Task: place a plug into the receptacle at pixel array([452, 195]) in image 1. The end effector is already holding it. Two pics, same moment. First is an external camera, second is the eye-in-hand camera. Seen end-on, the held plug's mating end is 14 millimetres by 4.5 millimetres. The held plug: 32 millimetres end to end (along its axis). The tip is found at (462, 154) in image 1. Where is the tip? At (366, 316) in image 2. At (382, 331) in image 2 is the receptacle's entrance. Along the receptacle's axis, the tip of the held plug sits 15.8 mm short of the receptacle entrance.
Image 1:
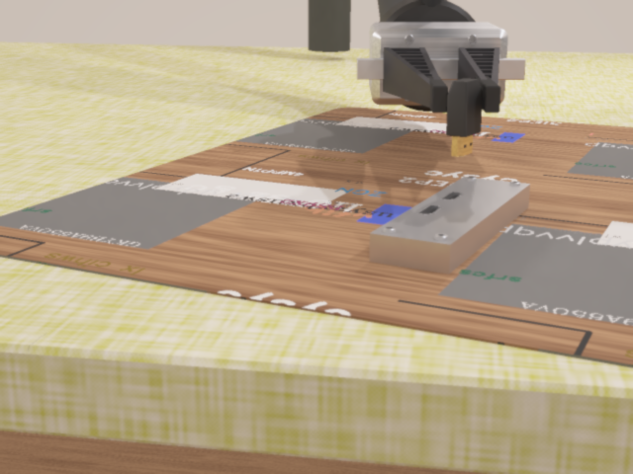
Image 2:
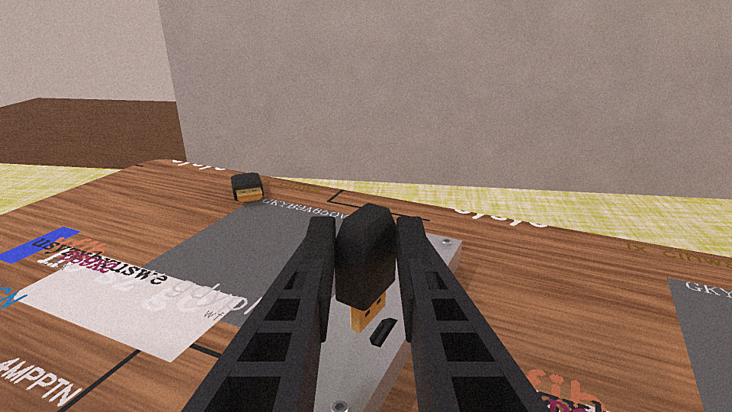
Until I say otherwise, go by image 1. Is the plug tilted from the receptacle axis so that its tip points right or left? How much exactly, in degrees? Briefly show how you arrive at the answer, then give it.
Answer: Tip at (462, 154)
30 mm back along its center line: (465, 85)
If it were straight, that would be at (466, 85)
The difference has a component of 0.6 px left
At about 2.35 px/mm, that's 0.6 / 2.35 = 0.3 mm
Its top leans asin(0.3 / 30) = 1° that way, so its tip points right
So: 1° right
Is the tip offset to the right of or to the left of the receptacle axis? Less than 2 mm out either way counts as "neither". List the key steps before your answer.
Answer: Tip at (462, 154), receptacle at (452, 195)
Gap along the axis ≈ 15.8 mm
Pushed straight in, it lands at (461, 189)
Its miss has a component of 8.3 px right
Scale that way ≈ 2.31 px/mm
Offset = 8.3 / 2.31 = 3.6 mm
So: Right
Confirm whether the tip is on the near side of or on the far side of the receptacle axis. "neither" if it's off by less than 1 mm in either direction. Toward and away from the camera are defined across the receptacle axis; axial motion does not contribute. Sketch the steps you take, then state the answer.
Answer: Image 1: tip at (462, 154), receptacle at (452, 195)
Image 2: tip at (366, 316), receptacle at (382, 331)
Let g be the gap along the axis, d the offset away from image 1's camera, and s the offset to the right in image 1
s ≈ 3.6 mm
In image 1 it looks 18.4 mm out along the axis: 0.97 g + 0.24 d = 18.4
In image 2 it looks 3.8 mm out along the axis: 0.76 g - 0.65 d + 0.05 s = 3.8
Solving: g = 15.8 mm, d = 12.9 mm
So: Far side
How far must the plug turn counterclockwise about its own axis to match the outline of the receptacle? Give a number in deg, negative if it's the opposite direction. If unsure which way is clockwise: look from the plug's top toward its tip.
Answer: 6
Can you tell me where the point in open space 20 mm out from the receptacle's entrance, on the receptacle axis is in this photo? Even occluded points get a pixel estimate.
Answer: (454, 150)
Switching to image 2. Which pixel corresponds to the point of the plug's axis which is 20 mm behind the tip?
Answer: (366, 256)
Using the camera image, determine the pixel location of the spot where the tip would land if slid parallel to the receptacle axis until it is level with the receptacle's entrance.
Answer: (366, 359)
